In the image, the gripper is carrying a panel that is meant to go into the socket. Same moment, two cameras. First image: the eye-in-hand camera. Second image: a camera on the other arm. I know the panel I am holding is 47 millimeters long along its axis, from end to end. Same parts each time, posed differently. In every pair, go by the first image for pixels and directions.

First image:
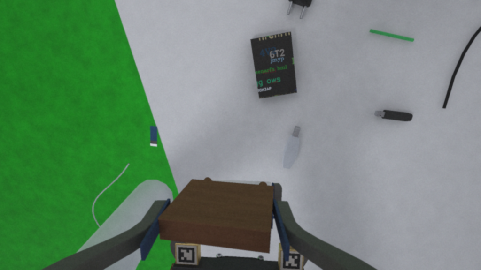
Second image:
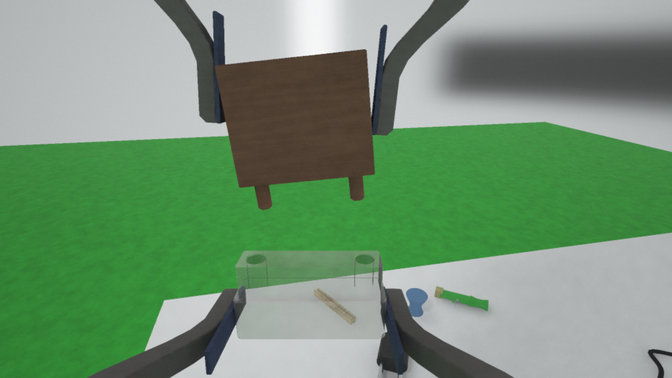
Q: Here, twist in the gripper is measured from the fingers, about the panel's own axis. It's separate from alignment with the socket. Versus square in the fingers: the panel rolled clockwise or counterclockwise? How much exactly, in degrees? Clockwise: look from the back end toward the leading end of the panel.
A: 0°
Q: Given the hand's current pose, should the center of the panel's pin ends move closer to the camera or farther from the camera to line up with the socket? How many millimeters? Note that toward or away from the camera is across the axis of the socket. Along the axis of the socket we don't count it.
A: Farther, 20.1 mm
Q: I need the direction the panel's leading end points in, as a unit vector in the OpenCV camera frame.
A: [0.17, -0.24, 0.96]
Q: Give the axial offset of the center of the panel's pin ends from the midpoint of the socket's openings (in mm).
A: 10.1 mm

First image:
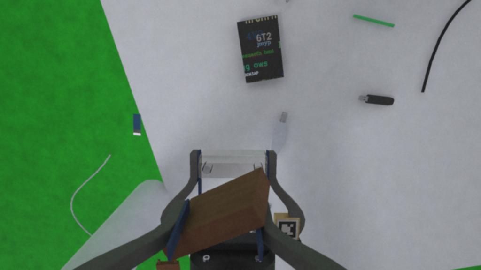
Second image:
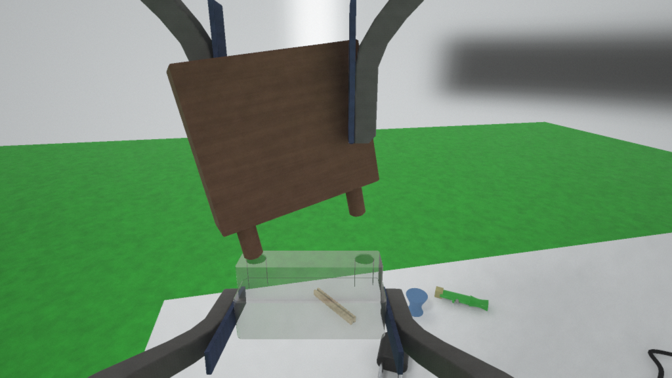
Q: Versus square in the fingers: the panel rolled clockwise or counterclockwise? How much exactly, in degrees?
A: Counterclockwise, 30°
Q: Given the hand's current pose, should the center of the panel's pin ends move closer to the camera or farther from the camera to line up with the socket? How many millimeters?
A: Closer, 3.7 mm
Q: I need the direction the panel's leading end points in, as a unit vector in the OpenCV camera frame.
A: [0.18, -0.23, 0.96]
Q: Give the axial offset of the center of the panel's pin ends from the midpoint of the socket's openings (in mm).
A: 10.0 mm

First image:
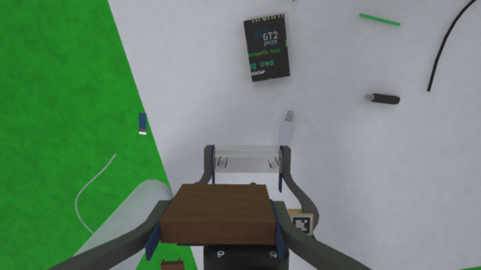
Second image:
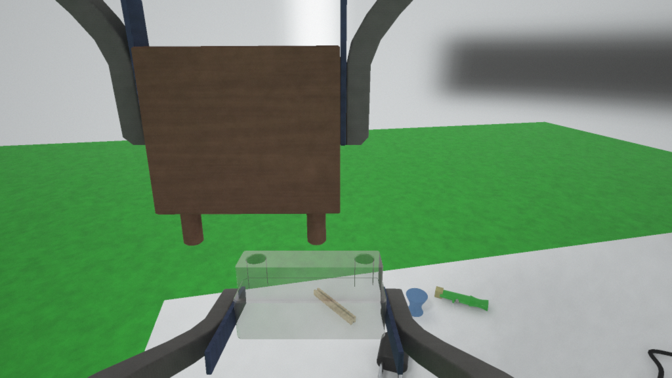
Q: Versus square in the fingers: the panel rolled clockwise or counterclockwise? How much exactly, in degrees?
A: 0°
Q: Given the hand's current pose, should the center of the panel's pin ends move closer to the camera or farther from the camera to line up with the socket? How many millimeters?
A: Closer, 9.3 mm
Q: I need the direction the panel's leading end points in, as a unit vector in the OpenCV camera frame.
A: [0.00, -0.17, 0.99]
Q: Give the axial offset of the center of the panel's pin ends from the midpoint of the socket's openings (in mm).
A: 9.9 mm

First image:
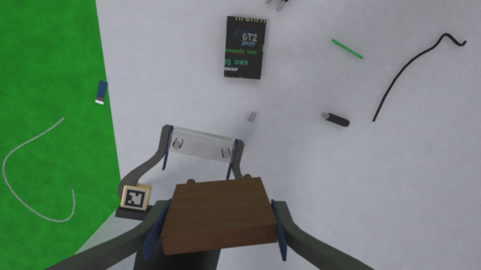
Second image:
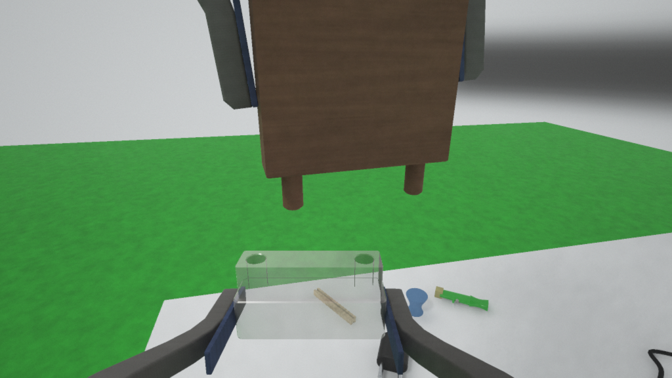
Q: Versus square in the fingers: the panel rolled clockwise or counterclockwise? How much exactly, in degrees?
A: Counterclockwise, 3°
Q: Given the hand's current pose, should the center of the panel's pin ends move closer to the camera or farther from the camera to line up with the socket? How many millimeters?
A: Closer, 10.6 mm
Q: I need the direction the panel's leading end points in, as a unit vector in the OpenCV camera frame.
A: [-0.10, -0.31, 0.94]
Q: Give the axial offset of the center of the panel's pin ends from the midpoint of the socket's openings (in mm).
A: 21.6 mm

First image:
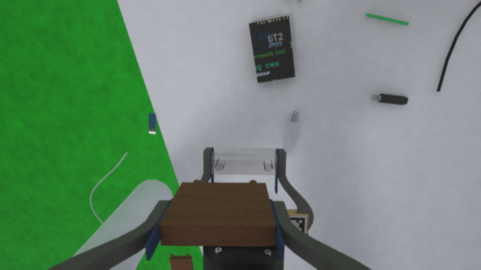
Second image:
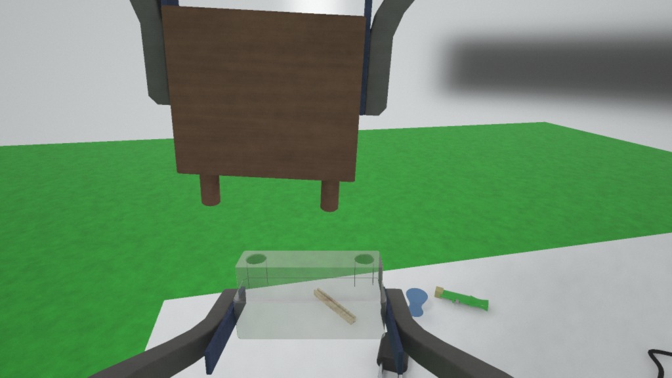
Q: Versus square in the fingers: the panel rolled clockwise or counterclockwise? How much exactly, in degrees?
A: 0°
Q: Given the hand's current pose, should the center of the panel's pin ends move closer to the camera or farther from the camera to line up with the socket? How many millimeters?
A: Closer, 4.5 mm
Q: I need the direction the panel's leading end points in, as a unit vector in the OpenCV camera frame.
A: [-0.01, -0.23, 0.97]
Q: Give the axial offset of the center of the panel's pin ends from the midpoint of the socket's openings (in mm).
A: 17.6 mm

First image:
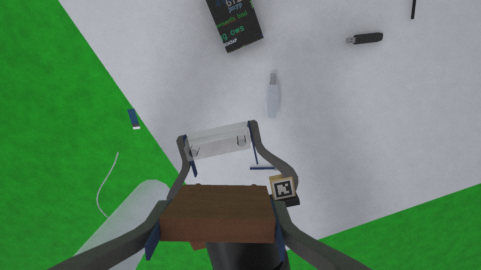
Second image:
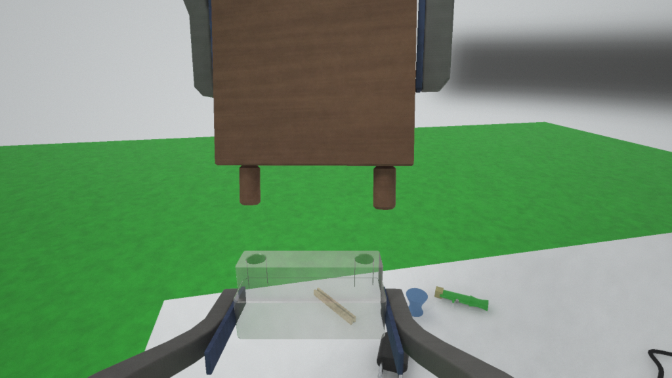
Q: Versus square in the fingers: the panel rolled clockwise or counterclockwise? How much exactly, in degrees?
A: 0°
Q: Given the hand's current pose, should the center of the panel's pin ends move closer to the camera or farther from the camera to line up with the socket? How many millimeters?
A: Closer, 14.3 mm
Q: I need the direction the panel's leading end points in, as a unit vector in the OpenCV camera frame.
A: [0.01, -0.13, 0.99]
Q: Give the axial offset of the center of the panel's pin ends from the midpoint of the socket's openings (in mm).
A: 22.5 mm
